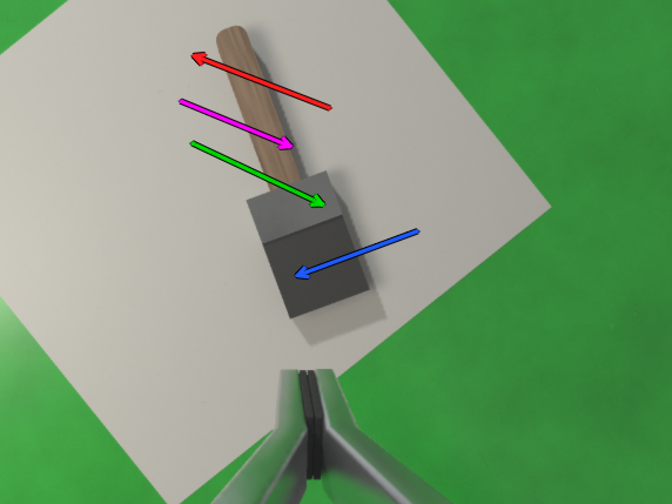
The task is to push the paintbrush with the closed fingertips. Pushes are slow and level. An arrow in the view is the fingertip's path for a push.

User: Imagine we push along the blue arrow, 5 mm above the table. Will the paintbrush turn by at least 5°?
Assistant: Yes

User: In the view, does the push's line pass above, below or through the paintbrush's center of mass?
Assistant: Below it

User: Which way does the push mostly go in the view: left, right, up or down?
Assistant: left

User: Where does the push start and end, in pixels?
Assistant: From (417, 231) to (297, 275)
